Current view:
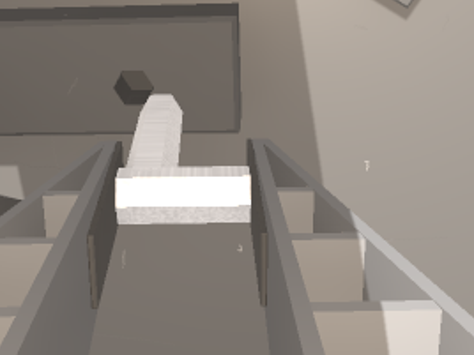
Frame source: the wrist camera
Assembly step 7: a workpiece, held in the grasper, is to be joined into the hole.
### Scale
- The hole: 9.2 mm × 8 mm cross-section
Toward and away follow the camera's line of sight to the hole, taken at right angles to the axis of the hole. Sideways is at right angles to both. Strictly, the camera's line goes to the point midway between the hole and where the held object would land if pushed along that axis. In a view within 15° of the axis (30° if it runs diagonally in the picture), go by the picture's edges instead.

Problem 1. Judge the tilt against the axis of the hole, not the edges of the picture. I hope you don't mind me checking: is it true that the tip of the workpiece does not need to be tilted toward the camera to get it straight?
No
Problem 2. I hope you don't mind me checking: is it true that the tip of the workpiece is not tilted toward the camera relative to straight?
Yes
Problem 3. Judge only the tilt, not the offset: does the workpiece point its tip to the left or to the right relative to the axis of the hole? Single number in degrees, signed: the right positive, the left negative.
-3
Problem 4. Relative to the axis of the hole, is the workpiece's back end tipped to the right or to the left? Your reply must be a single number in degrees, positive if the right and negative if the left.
+3
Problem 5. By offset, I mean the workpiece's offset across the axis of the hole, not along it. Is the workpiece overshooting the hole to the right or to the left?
right
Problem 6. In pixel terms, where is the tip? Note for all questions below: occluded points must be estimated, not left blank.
(161, 111)
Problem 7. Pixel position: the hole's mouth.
(133, 87)
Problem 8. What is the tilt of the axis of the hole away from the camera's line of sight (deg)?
20 degrees
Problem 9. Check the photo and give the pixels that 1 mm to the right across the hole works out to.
4.5
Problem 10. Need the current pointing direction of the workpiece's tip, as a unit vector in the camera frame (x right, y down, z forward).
[0.00, -0.31, 0.95]
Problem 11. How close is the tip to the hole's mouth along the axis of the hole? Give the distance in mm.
9.8 mm
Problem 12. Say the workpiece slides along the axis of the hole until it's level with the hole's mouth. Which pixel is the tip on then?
(167, 97)
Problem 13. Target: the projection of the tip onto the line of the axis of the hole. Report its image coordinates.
(126, 101)
